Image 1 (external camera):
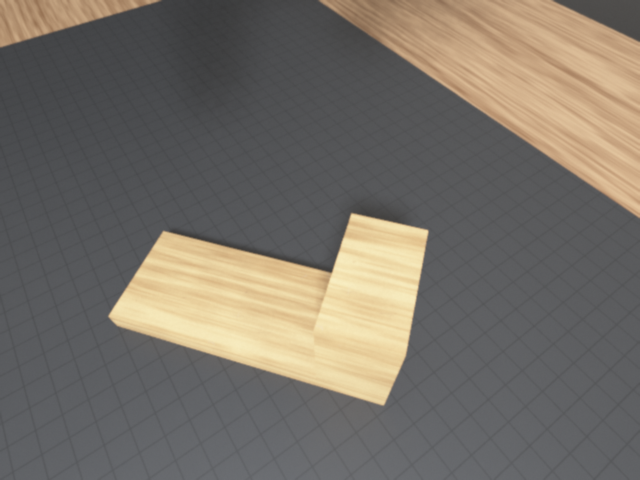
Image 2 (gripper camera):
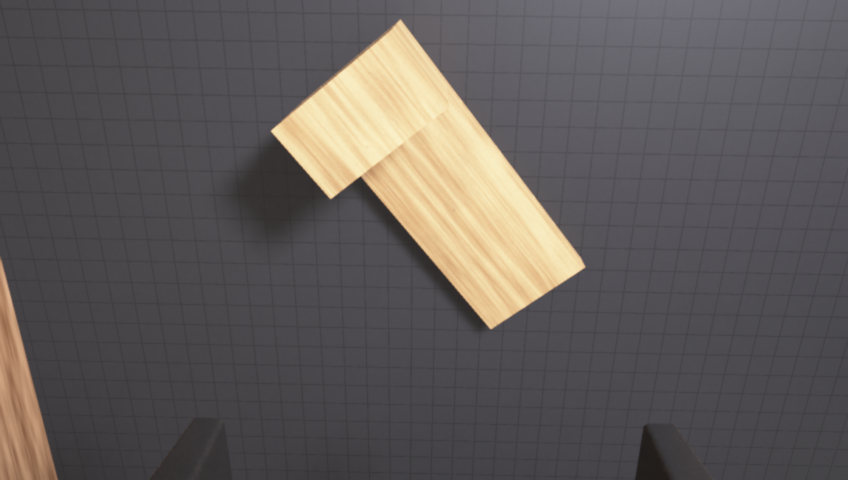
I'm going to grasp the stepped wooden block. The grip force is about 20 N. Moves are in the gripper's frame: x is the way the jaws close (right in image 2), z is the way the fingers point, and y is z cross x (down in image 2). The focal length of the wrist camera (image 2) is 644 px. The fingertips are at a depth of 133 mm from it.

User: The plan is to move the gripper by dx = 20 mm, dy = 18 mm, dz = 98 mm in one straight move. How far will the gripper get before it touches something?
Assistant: All the way
